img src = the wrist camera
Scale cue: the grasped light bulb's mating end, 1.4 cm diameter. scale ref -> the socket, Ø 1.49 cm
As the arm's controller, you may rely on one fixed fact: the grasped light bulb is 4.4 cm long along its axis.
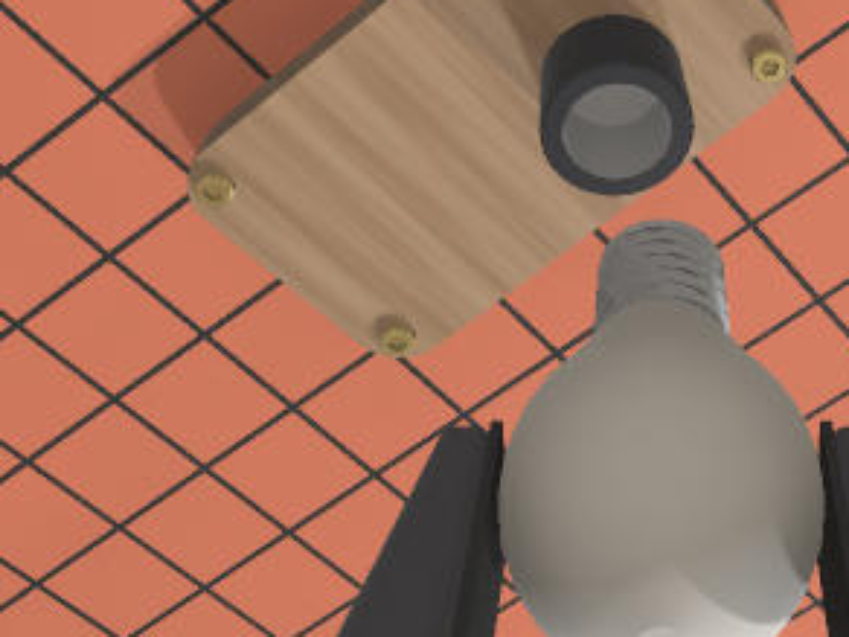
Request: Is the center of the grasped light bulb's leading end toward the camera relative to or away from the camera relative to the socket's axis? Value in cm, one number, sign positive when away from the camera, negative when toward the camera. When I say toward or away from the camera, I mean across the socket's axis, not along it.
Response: -0.2
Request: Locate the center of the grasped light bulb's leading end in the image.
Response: (661, 268)
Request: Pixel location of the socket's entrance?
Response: (617, 132)
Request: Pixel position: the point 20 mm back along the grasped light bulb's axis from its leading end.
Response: (661, 404)
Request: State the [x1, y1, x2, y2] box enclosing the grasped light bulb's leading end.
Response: [599, 216, 722, 318]
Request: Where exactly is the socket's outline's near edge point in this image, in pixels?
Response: (611, 84)
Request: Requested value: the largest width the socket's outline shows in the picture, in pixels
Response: 110
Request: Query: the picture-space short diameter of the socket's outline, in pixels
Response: 94
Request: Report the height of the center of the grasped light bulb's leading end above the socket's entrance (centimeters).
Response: 3.3
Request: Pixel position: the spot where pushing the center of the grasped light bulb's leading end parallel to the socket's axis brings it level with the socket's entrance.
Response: (639, 114)
